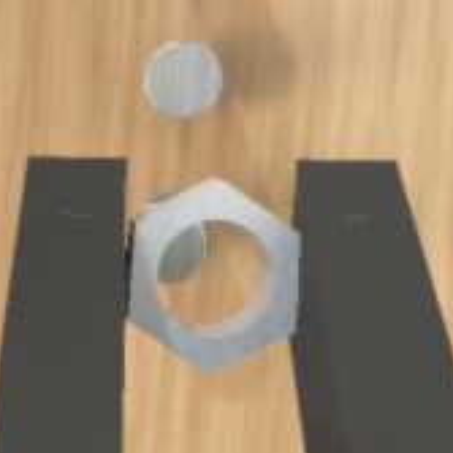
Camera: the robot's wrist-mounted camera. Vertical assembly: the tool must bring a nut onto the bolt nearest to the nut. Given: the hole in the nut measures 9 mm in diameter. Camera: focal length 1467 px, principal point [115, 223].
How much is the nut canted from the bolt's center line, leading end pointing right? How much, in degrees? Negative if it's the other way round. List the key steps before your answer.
Leading end at [204, 269]
10 mm back along its center line: [221, 283]
If it were straight, that would be at [205, 288]
The difference has a component of 15.9 px right
At about 13.63 px/mm, that's 15.9 / 13.63 = 1.2 mm
Its tail end leans asin(1.2 / 10) = 7° that way, so its leading end points left
Final answer: -7

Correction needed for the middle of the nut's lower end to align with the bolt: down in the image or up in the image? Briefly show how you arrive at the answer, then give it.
Leading end at [204, 269], bolt at [168, 247]
Gap along the axis ≈ 30.9 mm
Pushed straight on, it lands at [202, 227]
Its miss has a component of 20.4 px up in the image
Scale that way ≈ 9.8 px/mm
Offset = 20.4 / 9.8 = 2.1 mm
Final answer: down

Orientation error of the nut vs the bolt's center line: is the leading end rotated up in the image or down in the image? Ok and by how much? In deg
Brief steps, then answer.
Leading end at [204, 269]
10 mm back along its center line: [221, 283]
If it were straight, that would be at [205, 288]
The difference has a component of 5.6 px up in the image
At about 13.46 px/mm, that's 5.6 / 13.46 = 0.4 mm
Its tail end leans asin(0.4 / 10) = 2° that way, so its leading end points down in the image
Final answer: down, 2 degrees
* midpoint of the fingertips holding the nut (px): [208, 234]
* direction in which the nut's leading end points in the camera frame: [-0.06, -0.07, 1.00]
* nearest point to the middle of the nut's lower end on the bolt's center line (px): [162, 295]
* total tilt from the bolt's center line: 7 degrees
